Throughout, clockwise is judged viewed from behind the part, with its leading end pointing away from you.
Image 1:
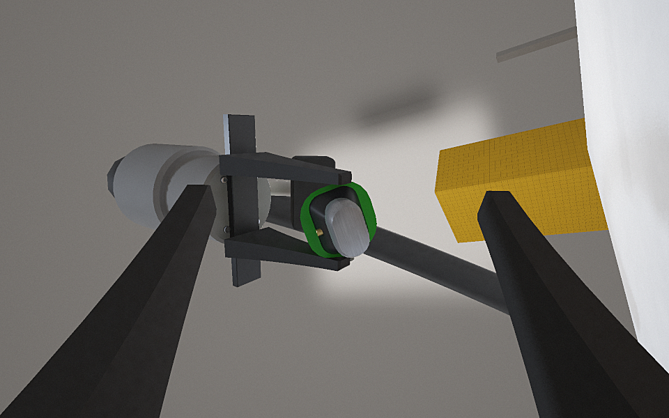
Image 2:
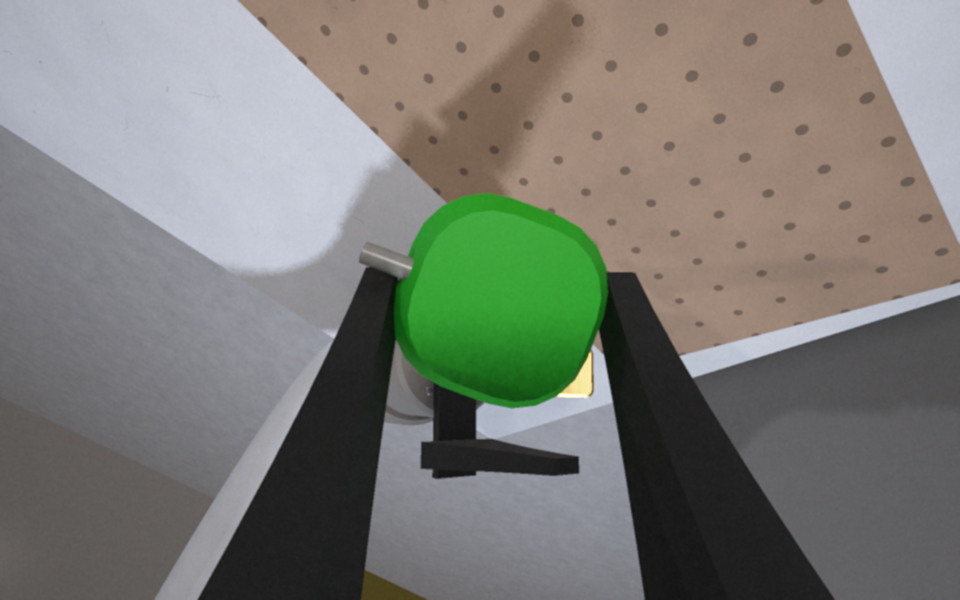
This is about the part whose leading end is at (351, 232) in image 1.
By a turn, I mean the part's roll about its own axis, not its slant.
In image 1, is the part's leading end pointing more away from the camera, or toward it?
Toward

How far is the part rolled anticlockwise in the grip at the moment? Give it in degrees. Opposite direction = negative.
-19
